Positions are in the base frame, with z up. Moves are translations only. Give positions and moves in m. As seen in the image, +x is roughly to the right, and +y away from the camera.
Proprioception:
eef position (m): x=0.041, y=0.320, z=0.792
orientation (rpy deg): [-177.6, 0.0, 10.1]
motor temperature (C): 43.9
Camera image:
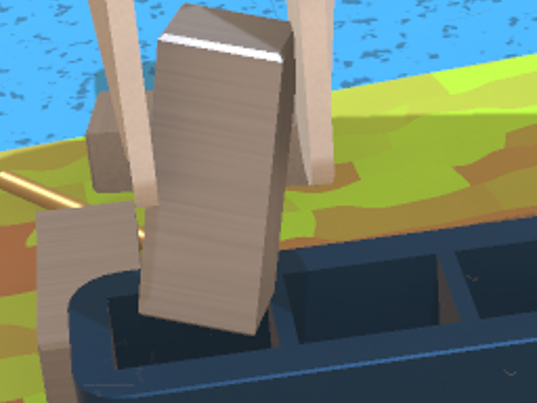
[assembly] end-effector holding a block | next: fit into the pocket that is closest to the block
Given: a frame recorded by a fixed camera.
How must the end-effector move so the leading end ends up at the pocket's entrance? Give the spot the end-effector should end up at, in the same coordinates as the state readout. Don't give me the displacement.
x=0.038, y=0.319, z=0.790
